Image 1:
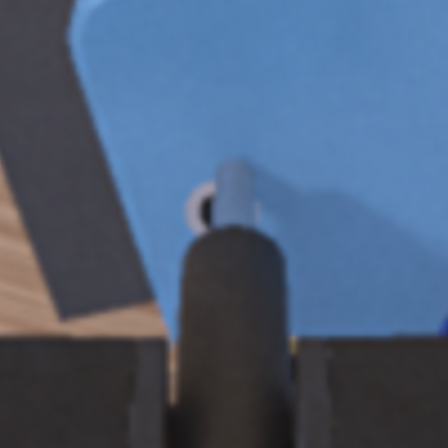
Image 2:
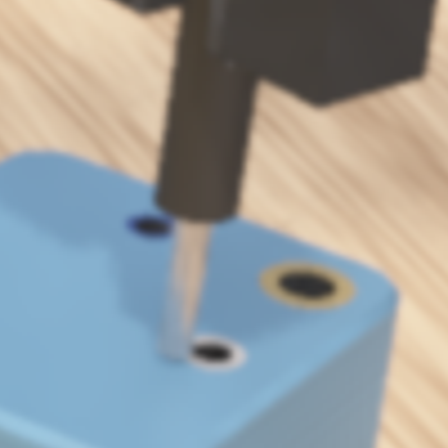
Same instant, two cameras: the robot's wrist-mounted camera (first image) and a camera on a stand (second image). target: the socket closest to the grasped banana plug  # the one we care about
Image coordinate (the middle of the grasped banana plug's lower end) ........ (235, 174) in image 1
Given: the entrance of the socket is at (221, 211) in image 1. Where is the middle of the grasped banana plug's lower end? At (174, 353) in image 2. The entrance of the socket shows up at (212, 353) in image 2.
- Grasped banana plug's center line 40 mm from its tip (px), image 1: (232, 419)
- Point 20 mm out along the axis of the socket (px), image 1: (220, 319)
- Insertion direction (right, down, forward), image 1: [0.00, -0.27, 0.96]
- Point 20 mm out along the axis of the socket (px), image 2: (235, 187)
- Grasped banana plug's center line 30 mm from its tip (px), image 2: (211, 101)
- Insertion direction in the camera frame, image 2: [-0.15, 0.93, 0.34]
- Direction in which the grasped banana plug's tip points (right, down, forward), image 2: [-0.16, 0.93, 0.34]
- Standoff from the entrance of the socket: 1 mm
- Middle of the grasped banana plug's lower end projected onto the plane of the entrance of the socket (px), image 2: (173, 359)
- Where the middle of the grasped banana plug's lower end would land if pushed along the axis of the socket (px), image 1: (235, 171)
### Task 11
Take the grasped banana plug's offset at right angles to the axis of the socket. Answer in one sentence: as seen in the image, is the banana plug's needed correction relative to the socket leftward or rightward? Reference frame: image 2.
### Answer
Its needed correction is rightward.
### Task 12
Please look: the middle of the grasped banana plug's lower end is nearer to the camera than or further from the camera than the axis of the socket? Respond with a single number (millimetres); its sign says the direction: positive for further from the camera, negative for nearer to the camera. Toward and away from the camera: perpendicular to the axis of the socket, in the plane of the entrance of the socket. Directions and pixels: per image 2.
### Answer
-2
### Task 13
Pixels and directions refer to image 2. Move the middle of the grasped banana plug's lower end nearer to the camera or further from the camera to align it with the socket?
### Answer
Further
